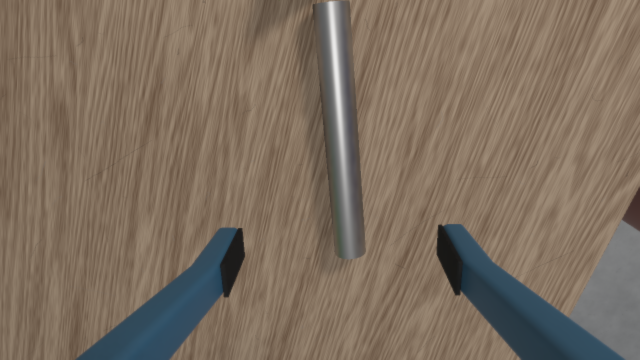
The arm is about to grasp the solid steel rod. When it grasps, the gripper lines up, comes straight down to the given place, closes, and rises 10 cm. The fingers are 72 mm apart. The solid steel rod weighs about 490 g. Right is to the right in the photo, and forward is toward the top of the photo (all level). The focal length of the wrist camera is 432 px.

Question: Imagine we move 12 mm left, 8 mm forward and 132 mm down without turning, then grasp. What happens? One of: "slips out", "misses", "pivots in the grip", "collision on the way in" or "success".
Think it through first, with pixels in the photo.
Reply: Open fingertips: (265, 139) and (374, 136)
Their height above the table: 9 mm
Way in: clear.
The fingers overlap it by 13 mm from their tips.
Width at the pads: 21 mm
Once gripped, the pads press on it head-on.
Weight: about 490 g
Center of mass: (341, 138), 0 mm horizontally from the middle of where it's gripped
The pads can hold that.
Answer: success
